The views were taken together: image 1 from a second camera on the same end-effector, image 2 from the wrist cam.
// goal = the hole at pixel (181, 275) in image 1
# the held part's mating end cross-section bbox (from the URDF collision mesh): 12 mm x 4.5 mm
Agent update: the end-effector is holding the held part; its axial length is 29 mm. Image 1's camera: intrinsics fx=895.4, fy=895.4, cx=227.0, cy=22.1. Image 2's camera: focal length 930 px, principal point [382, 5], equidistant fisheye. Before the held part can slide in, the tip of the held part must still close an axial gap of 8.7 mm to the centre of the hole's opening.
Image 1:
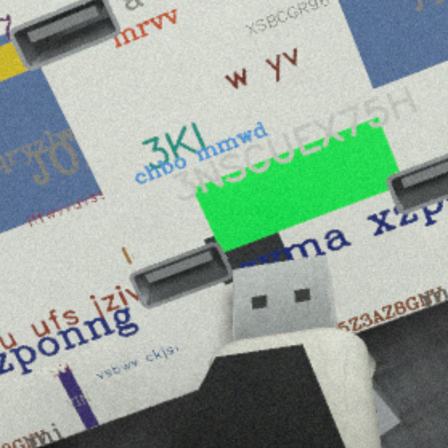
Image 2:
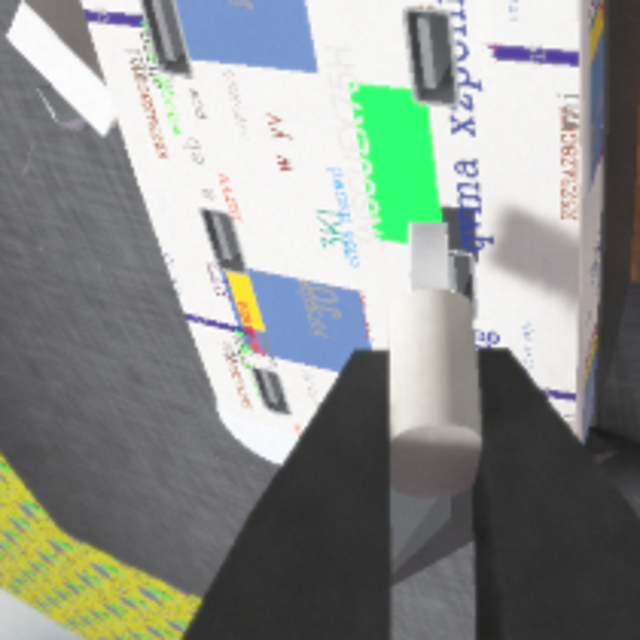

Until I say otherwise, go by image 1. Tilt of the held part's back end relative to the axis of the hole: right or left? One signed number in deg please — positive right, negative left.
0.0
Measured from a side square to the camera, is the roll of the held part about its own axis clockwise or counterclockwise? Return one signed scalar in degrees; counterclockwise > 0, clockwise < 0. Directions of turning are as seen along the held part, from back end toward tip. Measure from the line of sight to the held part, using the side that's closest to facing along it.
9.9
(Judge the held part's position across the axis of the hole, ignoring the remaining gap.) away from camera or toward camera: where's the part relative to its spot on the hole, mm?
toward camera, 5.6 mm
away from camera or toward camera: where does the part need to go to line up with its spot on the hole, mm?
away from camera, 5.6 mm
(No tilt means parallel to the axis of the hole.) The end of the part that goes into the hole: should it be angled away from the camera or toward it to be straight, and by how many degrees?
Away from the camera, 21.2°
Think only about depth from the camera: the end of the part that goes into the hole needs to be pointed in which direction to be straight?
Away from the camera
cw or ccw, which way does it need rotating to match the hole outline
ccw
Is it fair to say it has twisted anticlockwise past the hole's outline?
No
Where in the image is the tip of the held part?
[282, 272]
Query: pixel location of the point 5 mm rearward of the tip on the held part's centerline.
[284, 305]
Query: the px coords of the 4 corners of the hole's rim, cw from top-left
[132, 276], [215, 244], [229, 275], [147, 305]
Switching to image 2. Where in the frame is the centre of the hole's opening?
[455, 284]
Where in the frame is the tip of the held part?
[426, 252]
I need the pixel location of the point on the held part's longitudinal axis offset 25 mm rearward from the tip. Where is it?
[433, 428]
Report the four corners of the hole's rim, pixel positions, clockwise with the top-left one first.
[435, 250], [470, 255], [475, 317], [442, 311]
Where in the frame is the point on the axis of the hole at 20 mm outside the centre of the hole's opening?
[408, 392]
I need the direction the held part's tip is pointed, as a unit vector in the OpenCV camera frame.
[0.00, -0.58, 0.81]
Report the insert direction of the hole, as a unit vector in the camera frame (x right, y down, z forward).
[0.35, -0.47, 0.81]
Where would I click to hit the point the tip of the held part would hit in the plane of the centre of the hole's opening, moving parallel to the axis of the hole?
[447, 207]
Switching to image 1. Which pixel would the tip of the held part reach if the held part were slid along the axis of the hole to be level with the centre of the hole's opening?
[278, 238]
